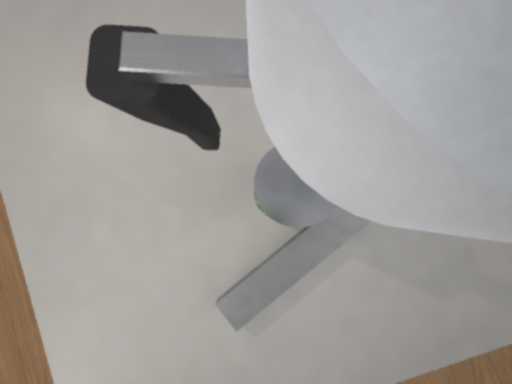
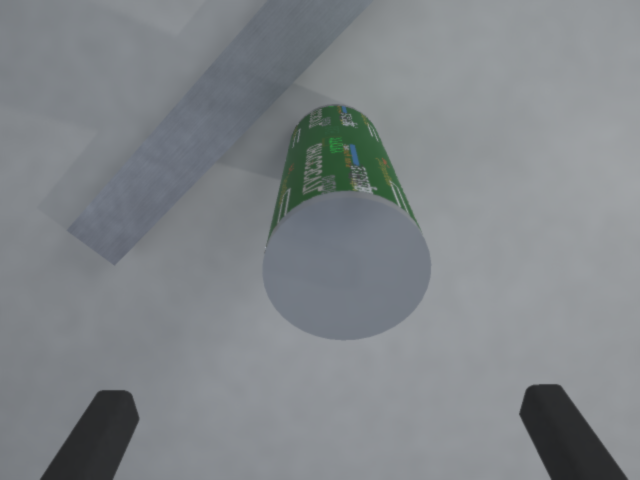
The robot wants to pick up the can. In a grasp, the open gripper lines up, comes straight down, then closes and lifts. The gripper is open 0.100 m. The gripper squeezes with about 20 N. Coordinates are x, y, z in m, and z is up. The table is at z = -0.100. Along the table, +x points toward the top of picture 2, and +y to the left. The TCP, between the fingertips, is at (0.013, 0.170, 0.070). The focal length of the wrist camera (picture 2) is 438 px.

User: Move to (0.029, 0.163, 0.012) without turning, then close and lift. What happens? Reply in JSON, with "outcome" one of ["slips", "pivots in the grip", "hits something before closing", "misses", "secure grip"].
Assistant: {"outcome": "secure grip"}
